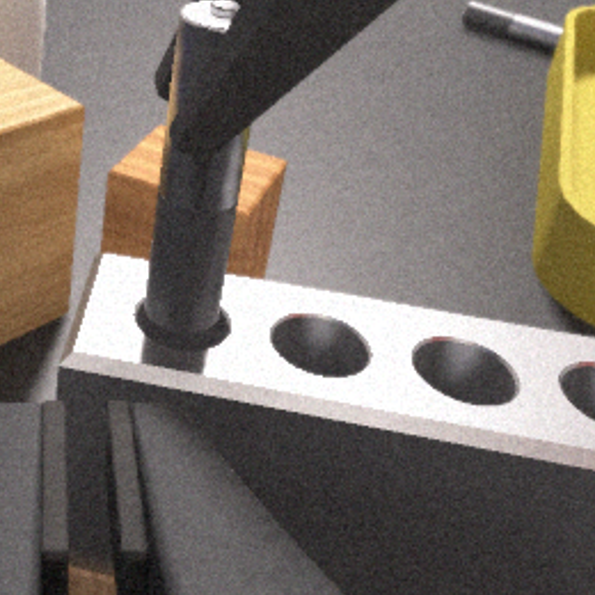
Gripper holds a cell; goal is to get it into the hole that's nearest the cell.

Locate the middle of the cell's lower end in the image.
(180, 311)
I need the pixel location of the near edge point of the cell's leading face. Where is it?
(177, 333)
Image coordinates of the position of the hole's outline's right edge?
(229, 326)
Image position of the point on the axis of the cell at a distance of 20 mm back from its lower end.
(198, 188)
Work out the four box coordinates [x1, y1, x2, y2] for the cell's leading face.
[145, 289, 216, 334]
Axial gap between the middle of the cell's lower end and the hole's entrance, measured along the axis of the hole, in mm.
2.2 mm
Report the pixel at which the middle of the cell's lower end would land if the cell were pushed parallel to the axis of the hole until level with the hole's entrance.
(179, 323)
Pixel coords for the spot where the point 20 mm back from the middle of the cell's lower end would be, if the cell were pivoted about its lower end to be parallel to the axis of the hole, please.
(199, 188)
